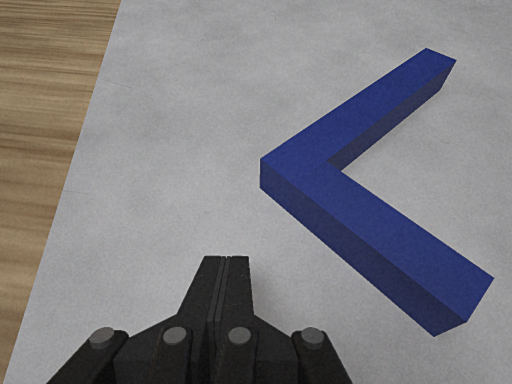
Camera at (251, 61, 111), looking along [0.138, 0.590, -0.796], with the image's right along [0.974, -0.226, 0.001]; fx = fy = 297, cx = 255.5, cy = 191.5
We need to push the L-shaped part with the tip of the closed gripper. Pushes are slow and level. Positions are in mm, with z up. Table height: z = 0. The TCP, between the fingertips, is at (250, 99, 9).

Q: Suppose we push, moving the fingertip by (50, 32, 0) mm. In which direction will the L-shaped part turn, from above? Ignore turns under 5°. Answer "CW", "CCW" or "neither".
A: neither
